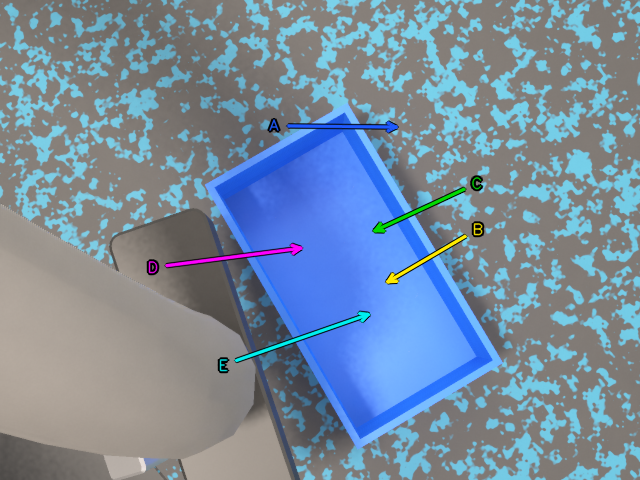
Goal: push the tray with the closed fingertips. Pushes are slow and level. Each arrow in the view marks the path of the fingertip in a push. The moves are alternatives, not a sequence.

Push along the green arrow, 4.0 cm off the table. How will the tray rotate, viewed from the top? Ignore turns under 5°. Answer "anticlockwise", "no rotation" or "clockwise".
anticlockwise

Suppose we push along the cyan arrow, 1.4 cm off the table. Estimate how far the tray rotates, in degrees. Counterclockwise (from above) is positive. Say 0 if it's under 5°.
19
